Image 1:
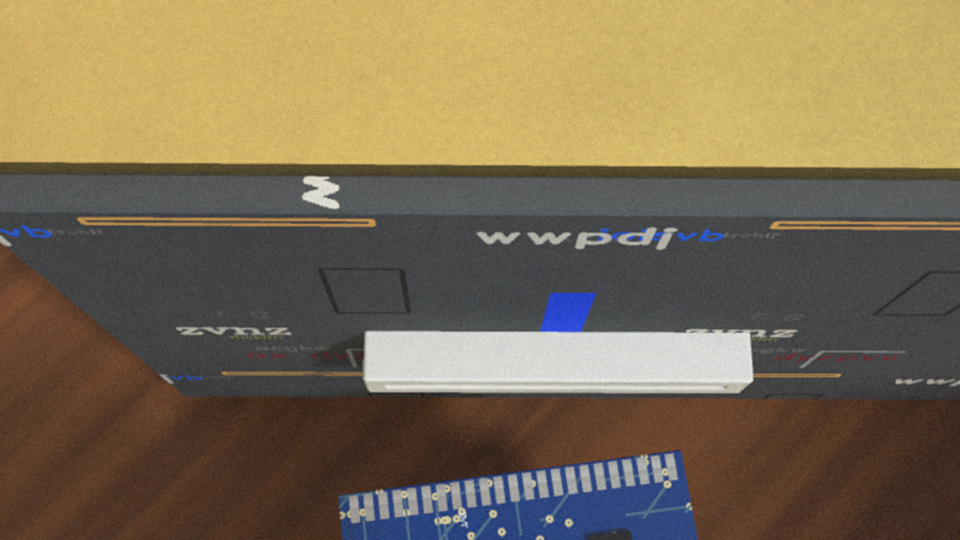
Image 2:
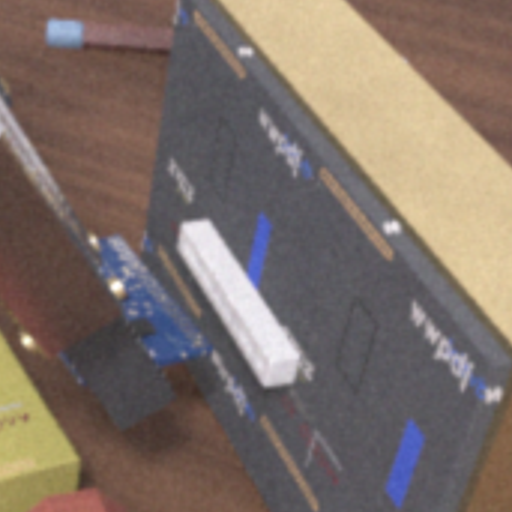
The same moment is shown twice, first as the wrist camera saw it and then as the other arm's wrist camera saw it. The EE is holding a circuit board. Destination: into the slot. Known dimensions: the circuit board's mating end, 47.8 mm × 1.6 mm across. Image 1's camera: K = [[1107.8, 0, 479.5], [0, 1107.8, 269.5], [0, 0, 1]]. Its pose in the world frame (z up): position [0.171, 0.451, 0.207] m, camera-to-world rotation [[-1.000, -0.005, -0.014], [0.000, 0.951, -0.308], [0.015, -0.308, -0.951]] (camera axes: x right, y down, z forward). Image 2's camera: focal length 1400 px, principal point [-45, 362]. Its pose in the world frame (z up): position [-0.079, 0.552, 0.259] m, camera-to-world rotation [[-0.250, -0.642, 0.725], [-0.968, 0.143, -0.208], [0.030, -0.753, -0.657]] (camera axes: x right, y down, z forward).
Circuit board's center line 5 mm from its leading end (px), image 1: [515, 509]

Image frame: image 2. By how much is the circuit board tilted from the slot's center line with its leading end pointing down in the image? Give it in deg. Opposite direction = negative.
-5.0

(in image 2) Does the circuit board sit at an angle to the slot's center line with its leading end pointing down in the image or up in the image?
Up

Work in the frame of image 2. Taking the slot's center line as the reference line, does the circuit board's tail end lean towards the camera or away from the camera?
Towards

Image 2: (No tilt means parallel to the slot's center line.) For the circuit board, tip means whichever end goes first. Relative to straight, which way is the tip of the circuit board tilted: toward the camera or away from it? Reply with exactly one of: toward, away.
away
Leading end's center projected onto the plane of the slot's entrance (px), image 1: [509, 387]
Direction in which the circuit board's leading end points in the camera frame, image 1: [-0.13, -0.94, 0.30]
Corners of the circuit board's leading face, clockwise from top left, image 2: [119, 235], [213, 346], [212, 351], [119, 240]
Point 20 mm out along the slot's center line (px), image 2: [142, 312]
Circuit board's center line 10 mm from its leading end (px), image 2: [127, 299]
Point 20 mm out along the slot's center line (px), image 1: [559, 531]
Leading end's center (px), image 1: [510, 472]

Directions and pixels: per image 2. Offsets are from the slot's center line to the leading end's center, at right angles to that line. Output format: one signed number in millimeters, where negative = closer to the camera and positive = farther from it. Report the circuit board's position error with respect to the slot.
5

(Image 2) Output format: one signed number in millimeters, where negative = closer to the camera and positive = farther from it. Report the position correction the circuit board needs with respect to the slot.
-5
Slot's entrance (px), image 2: [221, 301]
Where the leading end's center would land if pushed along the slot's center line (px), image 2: [210, 284]
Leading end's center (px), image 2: [163, 291]
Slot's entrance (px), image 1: [556, 387]

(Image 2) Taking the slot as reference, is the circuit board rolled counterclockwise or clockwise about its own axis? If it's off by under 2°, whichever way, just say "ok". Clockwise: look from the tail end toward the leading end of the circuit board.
ok

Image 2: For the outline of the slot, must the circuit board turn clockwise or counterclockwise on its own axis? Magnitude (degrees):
0.9° clockwise

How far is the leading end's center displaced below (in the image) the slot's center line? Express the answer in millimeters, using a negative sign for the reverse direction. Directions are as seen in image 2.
-4

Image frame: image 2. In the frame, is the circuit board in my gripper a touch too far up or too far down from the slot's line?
up

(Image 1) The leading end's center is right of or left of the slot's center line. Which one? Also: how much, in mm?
7 mm left
